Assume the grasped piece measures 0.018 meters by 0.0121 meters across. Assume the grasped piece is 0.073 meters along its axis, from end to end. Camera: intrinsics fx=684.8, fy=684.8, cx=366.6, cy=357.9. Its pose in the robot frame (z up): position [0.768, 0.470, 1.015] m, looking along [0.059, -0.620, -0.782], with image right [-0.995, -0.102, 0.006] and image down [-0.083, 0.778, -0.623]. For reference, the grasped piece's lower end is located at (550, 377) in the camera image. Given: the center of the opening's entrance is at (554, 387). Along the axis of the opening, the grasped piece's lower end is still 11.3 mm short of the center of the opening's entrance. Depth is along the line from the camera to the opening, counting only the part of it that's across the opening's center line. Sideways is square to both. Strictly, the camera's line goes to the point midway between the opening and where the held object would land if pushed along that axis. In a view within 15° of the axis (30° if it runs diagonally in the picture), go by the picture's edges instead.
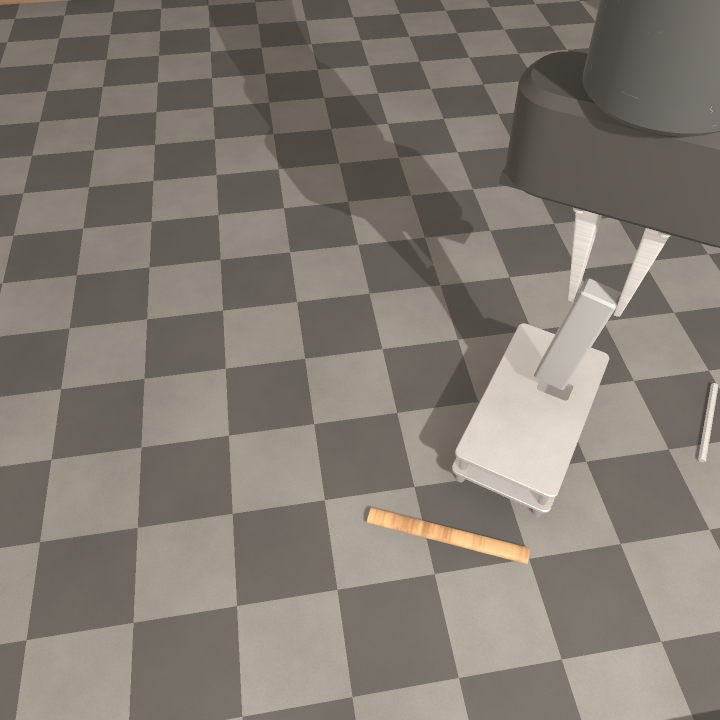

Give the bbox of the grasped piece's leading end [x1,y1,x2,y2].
[535, 365, 566, 389]
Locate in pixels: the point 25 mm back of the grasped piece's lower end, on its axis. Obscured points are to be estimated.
(566, 351)
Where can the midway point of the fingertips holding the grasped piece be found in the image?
(594, 305)
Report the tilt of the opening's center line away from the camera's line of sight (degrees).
39°
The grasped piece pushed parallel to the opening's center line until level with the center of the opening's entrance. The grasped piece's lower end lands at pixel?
(546, 389)
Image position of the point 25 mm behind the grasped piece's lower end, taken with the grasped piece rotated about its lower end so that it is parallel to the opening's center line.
(561, 348)
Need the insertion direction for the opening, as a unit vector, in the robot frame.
[0.00, 0.00, -1.00]
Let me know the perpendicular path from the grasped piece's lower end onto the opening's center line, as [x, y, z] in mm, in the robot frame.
[-4.8, -1.8, 0.0]
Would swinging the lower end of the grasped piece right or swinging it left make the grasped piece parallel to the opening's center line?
right
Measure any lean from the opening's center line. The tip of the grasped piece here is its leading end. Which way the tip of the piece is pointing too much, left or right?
It points too much to the left.
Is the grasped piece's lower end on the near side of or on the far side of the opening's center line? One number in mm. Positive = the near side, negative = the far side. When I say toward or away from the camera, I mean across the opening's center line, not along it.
3.2
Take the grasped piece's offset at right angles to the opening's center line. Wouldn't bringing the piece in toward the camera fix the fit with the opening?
No
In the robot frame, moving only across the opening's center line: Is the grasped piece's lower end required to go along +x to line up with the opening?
no
